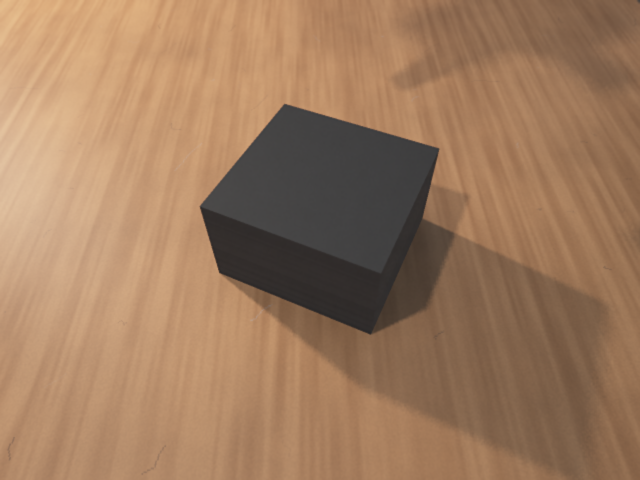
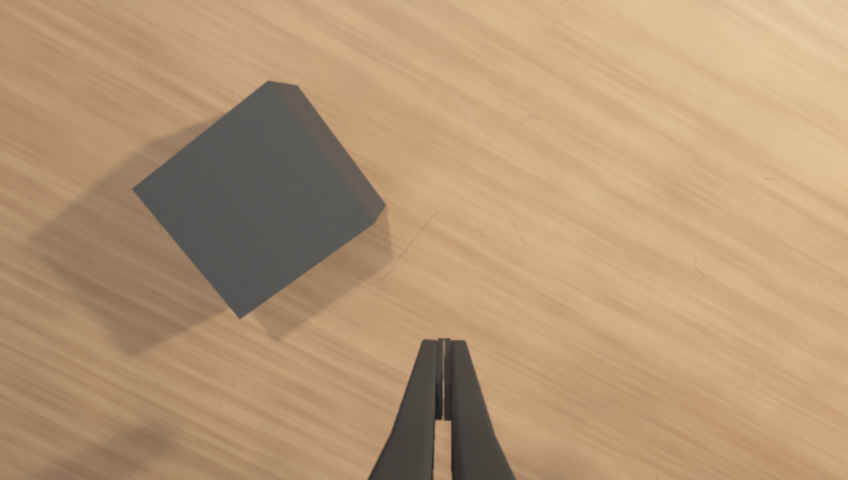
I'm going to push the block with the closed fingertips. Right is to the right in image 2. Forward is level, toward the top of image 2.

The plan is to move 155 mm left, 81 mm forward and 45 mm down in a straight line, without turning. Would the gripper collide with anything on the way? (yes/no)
no
